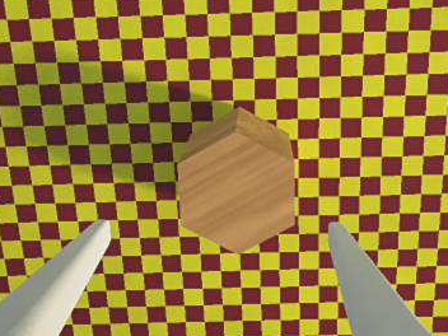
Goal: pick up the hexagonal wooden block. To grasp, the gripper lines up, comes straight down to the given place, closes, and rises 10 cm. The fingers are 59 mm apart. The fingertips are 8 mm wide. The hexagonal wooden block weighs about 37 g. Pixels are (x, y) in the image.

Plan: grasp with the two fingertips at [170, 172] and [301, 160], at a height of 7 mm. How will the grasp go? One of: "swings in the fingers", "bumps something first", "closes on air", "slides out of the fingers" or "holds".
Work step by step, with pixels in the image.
Way in: clear.
The fingers overlap it by 30 mm from their tips.
Width at the pads: 44 mm
Once gripped, the pads press on it about 5° from head-on.
Weight: about 37 g
Center of mass: [238, 176], 0 mm horizontally from the middle of where it's gripped
The pads can hold that.
Answer: holds
